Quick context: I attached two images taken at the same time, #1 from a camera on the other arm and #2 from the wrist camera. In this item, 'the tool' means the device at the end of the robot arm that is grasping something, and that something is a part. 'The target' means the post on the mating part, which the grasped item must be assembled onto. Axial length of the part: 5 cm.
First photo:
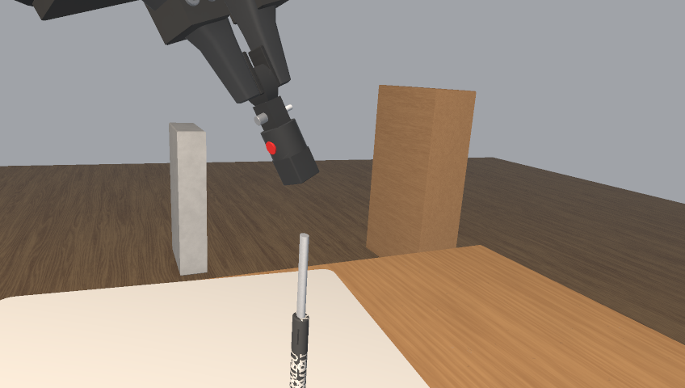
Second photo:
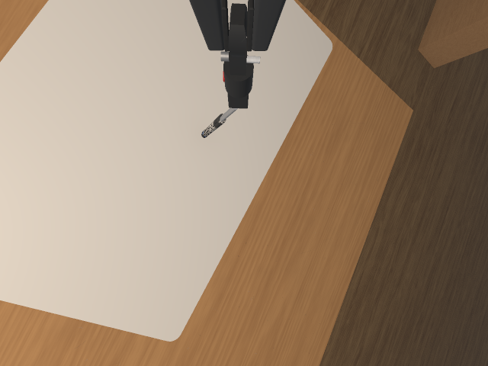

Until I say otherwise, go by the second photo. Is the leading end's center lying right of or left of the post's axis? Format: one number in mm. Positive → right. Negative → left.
-8.6
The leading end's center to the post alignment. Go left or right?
right
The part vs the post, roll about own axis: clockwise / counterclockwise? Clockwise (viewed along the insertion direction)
counterclockwise
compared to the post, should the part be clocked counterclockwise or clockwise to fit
clockwise
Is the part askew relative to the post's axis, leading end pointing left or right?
right
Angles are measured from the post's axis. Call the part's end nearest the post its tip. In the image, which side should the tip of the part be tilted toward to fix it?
Left
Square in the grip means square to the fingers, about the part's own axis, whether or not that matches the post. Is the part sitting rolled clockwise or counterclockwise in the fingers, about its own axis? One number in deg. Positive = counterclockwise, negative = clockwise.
-3.5
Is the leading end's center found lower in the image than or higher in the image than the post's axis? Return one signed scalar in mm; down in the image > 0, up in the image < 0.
4.8
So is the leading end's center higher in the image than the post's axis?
no
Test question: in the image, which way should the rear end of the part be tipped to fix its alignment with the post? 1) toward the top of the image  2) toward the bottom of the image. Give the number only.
2
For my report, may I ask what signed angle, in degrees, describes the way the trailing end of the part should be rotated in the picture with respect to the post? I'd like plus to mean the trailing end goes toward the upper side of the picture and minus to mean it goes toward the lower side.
-17.7°
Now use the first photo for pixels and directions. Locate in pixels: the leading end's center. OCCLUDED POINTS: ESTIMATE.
(301,178)
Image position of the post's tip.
(304,235)
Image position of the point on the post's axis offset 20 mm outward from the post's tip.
(306,194)
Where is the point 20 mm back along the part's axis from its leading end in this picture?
(282,136)
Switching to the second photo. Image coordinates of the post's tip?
(236,106)
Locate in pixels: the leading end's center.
(238,98)
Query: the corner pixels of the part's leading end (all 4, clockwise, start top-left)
(229,88), (248,89), (247,109), (228,108)
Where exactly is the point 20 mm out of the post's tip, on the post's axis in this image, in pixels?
(246,97)
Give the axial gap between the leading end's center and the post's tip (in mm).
29.2
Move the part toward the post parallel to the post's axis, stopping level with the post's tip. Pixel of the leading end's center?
(225,111)
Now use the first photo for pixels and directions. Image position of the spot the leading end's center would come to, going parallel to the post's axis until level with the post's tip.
(299,242)
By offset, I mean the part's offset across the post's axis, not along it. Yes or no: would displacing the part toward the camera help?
No
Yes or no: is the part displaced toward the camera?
Yes
